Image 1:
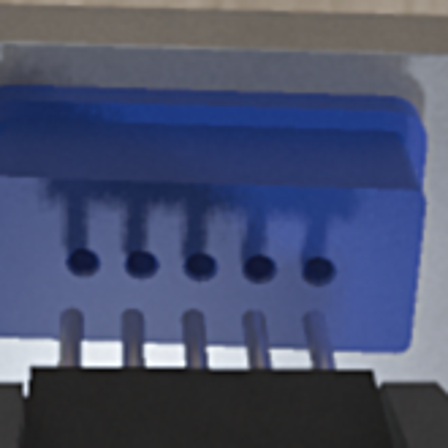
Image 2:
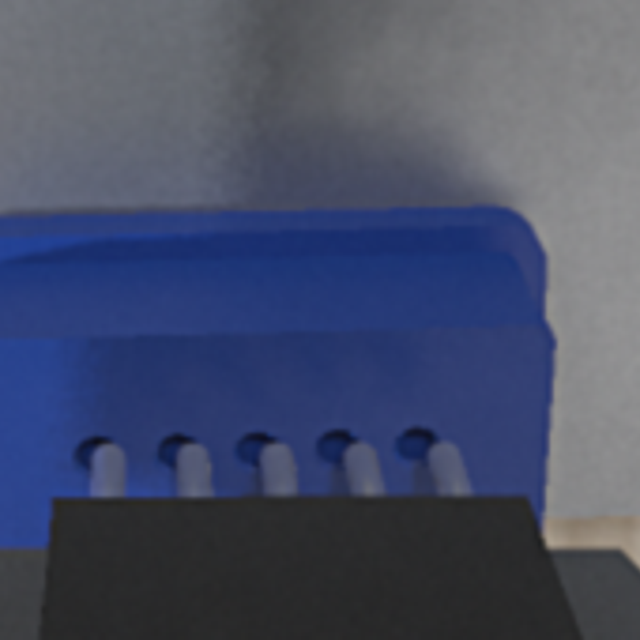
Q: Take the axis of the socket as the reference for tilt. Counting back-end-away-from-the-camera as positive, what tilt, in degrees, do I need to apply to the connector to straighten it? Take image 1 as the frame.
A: -3 degrees
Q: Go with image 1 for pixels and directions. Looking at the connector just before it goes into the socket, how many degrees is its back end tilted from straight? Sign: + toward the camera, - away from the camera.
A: -3°
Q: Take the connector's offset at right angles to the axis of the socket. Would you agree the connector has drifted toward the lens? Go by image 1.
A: No
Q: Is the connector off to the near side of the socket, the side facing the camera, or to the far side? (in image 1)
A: far
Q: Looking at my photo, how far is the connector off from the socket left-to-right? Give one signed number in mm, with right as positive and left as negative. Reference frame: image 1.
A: -0.9 mm
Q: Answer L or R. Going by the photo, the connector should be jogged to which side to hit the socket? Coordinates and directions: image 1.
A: R
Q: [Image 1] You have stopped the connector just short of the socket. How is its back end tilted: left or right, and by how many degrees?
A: Right, 2°
